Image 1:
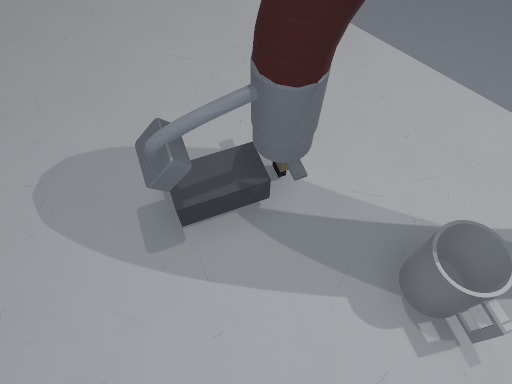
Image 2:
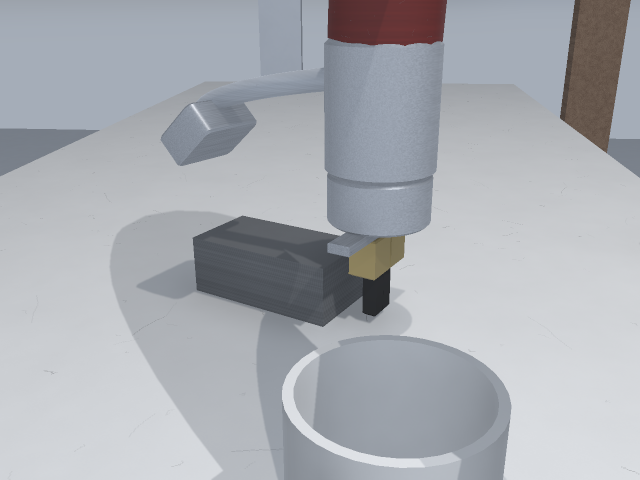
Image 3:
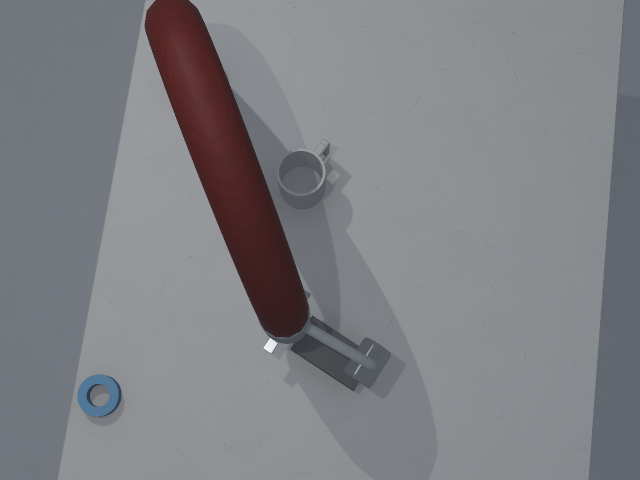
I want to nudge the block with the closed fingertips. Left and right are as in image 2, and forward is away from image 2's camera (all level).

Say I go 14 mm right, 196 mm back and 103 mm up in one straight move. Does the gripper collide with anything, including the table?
No.
